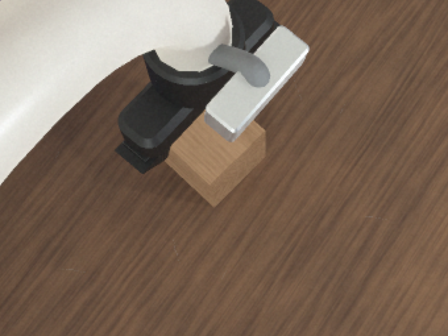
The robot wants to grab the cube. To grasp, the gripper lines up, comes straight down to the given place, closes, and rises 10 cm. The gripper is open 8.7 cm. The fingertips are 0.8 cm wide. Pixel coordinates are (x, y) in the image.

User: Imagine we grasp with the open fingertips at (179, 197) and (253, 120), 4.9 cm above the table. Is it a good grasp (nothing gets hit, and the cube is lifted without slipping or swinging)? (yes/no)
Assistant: yes
